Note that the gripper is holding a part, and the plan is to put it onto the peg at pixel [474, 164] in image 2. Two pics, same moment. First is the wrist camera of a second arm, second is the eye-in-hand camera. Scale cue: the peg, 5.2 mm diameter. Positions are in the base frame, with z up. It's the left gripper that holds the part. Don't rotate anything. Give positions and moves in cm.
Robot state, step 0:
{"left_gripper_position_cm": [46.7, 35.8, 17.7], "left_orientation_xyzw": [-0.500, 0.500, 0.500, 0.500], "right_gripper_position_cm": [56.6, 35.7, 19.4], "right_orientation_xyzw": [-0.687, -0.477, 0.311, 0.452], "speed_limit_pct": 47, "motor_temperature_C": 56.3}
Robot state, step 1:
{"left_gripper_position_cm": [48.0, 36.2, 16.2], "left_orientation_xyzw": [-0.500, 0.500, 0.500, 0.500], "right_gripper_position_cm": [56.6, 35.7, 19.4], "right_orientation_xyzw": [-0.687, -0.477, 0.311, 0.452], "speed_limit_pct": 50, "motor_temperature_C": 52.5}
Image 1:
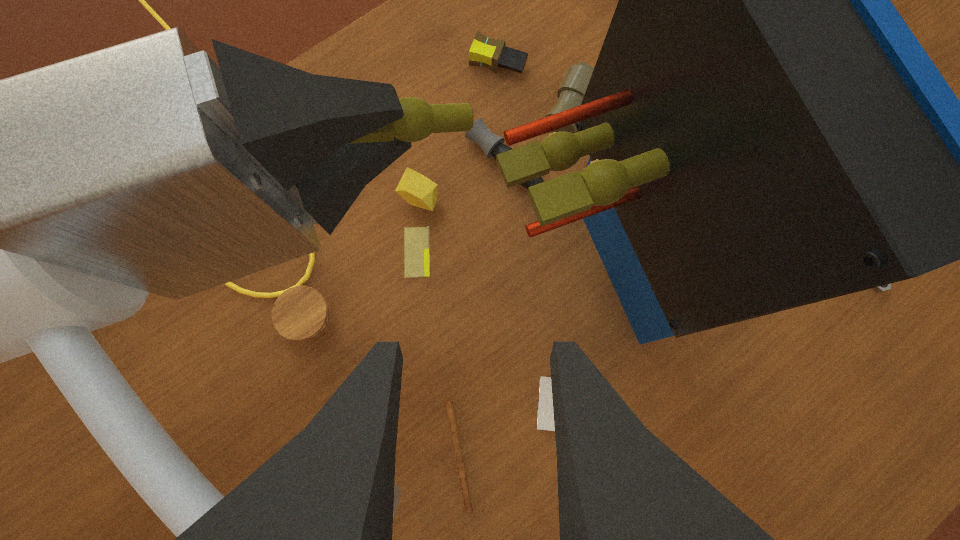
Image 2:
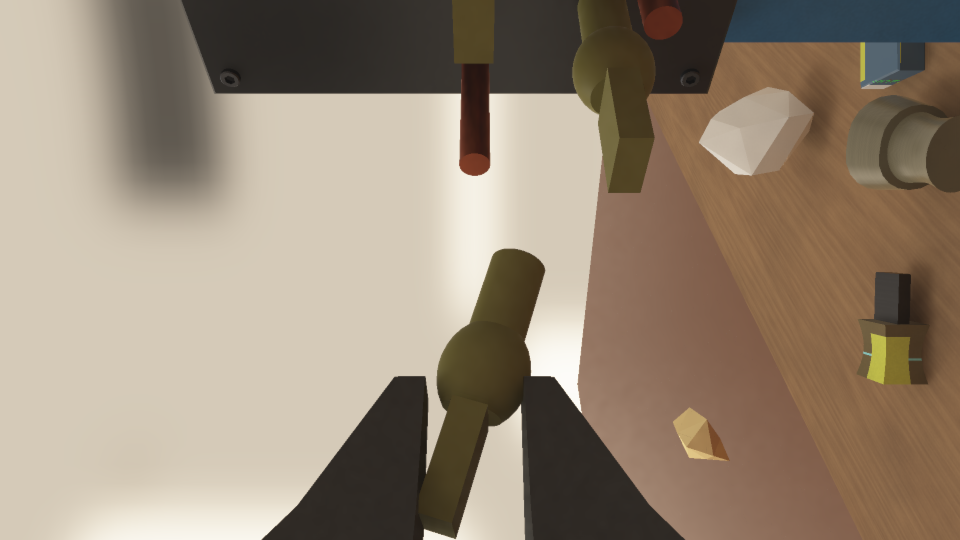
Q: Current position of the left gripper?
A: [48.0, 36.2, 16.2]
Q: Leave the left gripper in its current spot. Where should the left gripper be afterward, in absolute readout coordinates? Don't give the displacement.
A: [48.0, 36.2, 16.2]
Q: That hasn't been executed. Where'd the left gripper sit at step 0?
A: [46.7, 35.8, 17.7]
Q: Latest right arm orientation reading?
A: [-0.687, -0.477, 0.311, 0.452]
